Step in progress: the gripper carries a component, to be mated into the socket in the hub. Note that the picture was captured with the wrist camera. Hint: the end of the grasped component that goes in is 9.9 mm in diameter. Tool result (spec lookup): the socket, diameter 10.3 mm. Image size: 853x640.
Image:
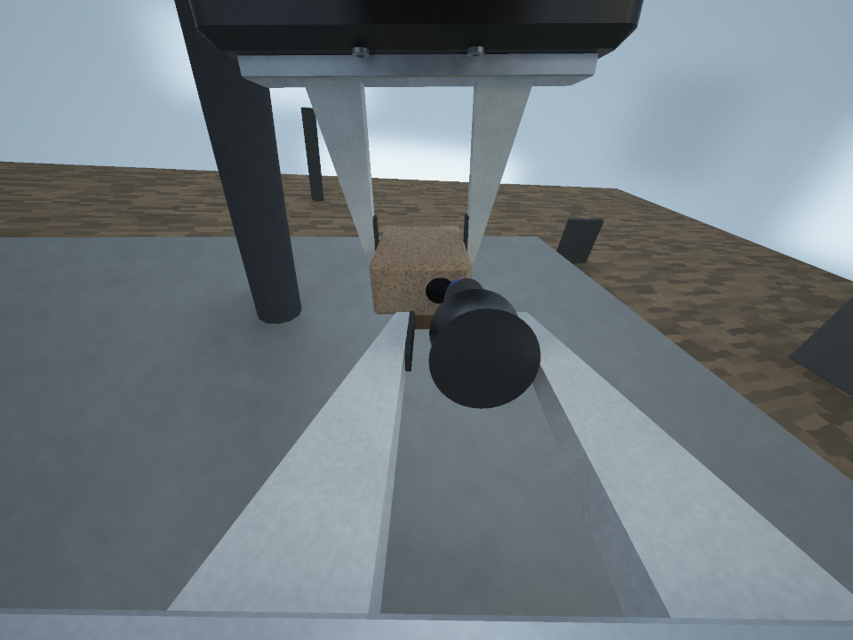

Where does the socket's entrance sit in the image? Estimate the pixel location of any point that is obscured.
(440, 290)
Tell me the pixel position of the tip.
(460, 292)
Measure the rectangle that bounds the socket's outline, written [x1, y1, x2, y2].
[425, 277, 454, 303]
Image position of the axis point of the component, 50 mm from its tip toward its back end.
(482, 356)
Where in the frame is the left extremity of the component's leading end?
(447, 294)
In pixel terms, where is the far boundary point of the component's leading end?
(462, 305)
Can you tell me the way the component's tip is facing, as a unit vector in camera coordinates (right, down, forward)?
[0.01, -0.34, 0.94]
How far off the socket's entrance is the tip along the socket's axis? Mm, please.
1.9 mm
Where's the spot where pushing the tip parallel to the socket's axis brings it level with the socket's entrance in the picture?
(460, 290)
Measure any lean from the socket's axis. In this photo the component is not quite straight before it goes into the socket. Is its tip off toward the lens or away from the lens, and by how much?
Away from the lens, 12°
